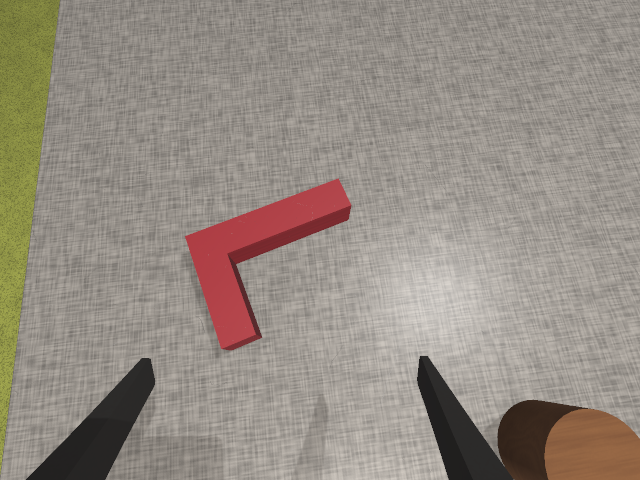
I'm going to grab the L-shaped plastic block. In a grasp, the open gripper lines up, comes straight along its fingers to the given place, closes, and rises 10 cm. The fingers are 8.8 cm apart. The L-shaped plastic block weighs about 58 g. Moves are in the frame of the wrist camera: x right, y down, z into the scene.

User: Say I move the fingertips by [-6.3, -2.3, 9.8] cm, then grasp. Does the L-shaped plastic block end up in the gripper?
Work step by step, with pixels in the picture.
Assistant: Open fingertips: [119, 274] and [268, 272]
Their height above the table: 0.7 cm
Way in: clear.
The fingers overlap it by 2.6 cm from their tips.
Width at the pads: 2.1 cm
Once gripped, the pads press on it head-on.
Weight: about 58 g
Center of mass: [258, 251]
The pads can hold that.
Answer: Yes.
